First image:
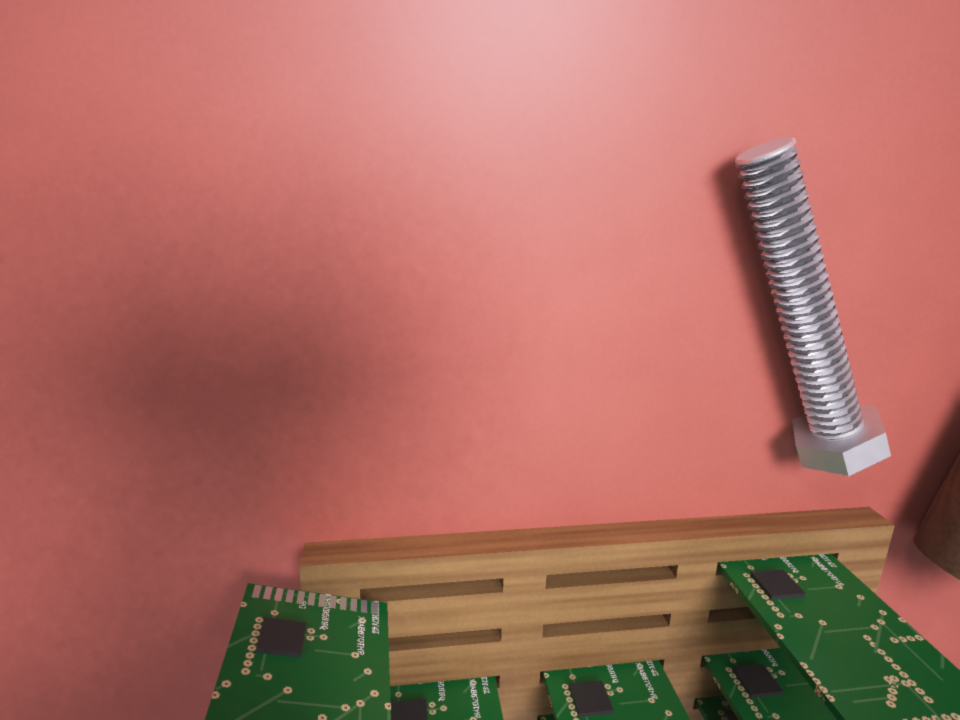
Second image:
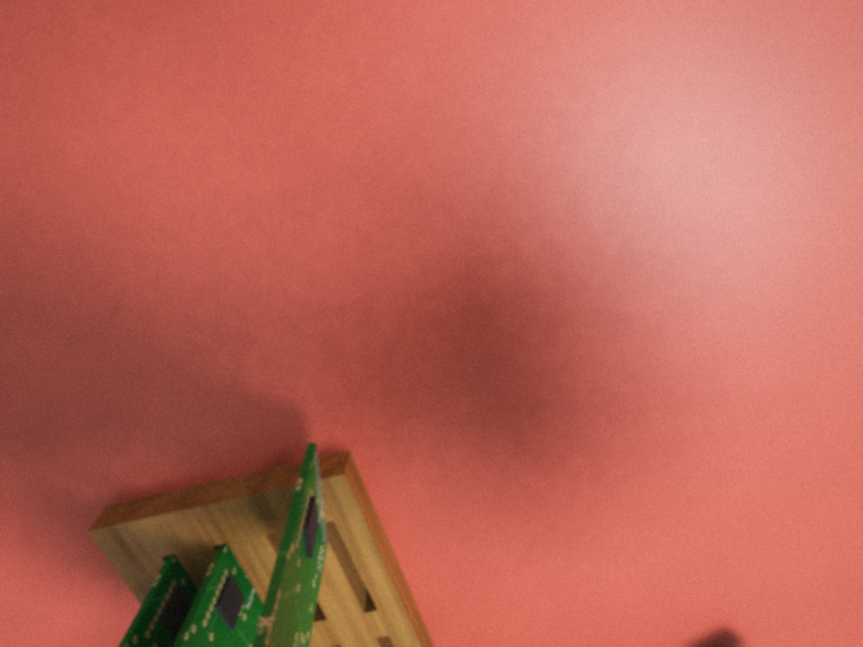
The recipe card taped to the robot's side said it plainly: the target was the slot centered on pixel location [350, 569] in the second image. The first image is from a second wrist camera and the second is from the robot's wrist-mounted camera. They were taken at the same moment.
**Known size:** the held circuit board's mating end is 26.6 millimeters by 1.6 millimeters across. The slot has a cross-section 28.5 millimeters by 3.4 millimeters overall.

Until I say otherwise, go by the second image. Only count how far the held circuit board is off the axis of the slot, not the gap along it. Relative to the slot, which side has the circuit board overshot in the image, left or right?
Left

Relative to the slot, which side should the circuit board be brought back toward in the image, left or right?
Right

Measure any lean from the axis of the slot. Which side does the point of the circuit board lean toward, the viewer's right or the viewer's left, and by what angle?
The viewer's left, 3°

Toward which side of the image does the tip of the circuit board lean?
Left

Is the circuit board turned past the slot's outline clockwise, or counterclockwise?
clockwise

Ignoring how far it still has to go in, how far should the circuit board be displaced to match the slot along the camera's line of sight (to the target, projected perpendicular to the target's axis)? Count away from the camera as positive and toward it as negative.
+20 mm
